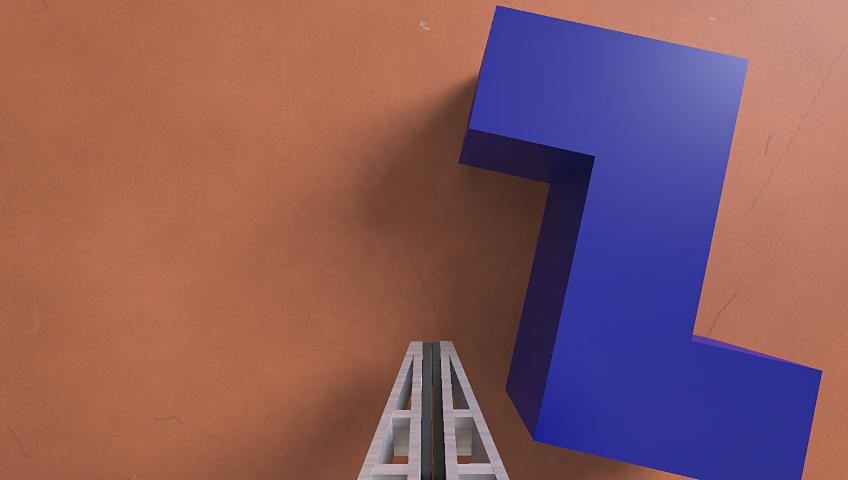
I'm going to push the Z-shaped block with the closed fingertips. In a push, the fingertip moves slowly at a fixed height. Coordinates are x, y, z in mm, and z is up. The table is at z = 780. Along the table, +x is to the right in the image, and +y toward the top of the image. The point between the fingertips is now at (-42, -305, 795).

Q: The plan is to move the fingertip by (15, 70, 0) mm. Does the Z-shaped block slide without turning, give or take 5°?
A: No

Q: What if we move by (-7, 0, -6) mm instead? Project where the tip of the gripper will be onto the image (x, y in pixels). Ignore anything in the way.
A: (402, 346)

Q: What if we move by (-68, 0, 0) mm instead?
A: (150, 351)

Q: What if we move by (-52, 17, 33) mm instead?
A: (125, 292)

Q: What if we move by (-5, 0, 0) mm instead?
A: (410, 351)
